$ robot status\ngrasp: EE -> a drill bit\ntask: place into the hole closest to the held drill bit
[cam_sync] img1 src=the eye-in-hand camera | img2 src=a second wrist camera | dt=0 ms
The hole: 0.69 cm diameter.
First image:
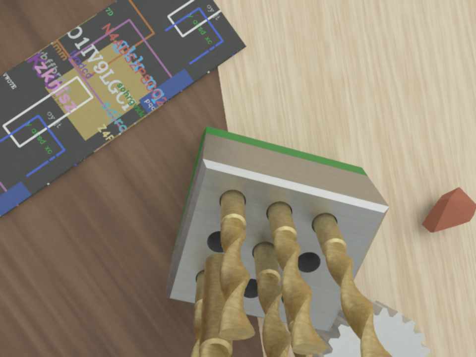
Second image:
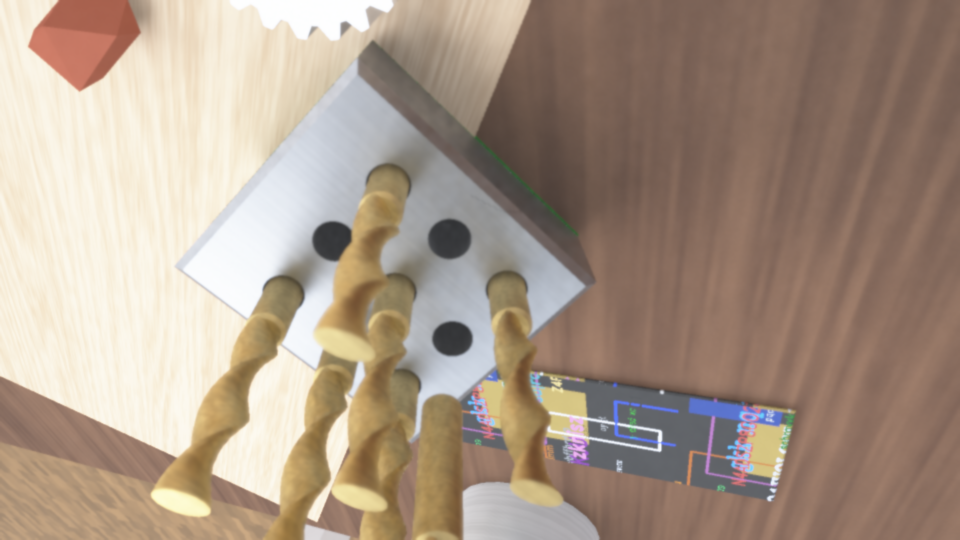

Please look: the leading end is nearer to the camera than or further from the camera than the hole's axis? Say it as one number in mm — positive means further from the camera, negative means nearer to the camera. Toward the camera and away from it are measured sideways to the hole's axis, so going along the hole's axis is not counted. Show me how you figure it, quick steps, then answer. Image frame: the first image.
The first image: leading end at [217, 262], hole at [219, 241]
The second image: leading end at [442, 407], hole at [452, 339]
Let g be the gap along the axis, d the offset away from the first image's camera, and s the offset to the right in the first image
s ≈ -0.3 mm
In the first image it looks 4.8 mm out along the axis: 0.54 g + 0.84 d = 4.8
In the second image it looks 10.2 mm out along the axis: 0.51 g - 0.75 d - 0.42 s = 10.2
Solving: g = 14.5 mm, d = -3.6 mm
Answer: -3.6
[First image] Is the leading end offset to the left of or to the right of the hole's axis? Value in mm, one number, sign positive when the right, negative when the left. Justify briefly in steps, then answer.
Leading end at [217, 262], hole at [219, 241]
Gap along the axis ≈ 14.6 mm
Pushed straight in, it lands at [218, 230]
Its miss has a component of 1.2 px to the left
Scale that way ≈ 3.75 px/mm
Offset = 1.2 / 3.75 = 0.3 mm
Answer: -0.3
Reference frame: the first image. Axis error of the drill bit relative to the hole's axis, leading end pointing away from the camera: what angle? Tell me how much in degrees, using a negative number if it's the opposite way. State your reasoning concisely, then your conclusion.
Leading end at [217, 262]
20 mm back along its center line: [216, 322]
If it were straight, that would be at [216, 322]
The difference has a component of 0.3 px nearer to the camera
At about 3.98 px/mm, that's 0.3 / 3.98 = 0.1 mm
Its tail end leans asin(0.1 / 20) = 0° that way
Answer: 0
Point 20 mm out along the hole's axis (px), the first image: [218, 289]
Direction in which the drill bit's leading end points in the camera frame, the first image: [-0.03, -0.41, 0.91]
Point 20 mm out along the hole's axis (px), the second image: [451, 411]
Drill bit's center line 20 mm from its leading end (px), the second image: [438, 505]
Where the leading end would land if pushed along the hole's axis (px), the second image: [443, 356]
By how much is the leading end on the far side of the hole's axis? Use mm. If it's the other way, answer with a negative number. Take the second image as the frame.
3.3
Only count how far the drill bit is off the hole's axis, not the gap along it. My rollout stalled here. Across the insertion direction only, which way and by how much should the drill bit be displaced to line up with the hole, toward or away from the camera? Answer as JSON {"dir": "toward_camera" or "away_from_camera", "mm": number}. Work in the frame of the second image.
{"dir": "toward_camera", "mm": 3.3}
